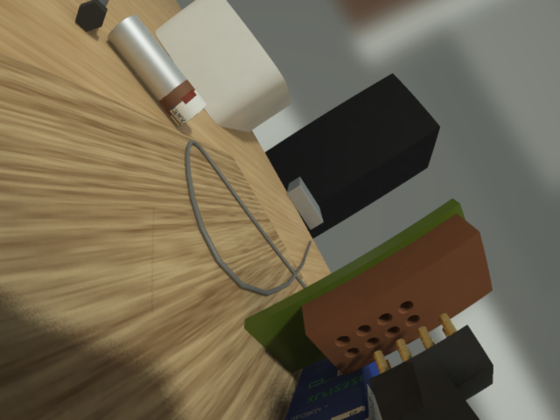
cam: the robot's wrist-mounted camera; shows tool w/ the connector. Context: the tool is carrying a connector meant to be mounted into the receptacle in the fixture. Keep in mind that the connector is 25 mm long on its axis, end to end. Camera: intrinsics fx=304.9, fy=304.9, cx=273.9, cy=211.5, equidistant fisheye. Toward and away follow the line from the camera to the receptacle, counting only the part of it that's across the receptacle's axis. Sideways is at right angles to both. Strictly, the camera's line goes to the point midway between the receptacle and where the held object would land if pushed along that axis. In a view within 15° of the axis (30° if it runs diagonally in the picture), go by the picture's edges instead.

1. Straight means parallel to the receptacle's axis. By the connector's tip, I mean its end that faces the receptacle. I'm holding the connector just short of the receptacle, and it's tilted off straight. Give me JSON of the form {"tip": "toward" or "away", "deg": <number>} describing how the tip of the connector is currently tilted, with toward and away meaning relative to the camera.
{"tip": "toward", "deg": 7}

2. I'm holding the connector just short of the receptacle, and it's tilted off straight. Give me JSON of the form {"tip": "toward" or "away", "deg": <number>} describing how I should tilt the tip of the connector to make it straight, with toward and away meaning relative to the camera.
{"tip": "away", "deg": 7}

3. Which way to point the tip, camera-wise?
Away from the camera.

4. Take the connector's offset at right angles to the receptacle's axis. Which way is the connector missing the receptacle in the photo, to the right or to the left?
It's missing it to the right.
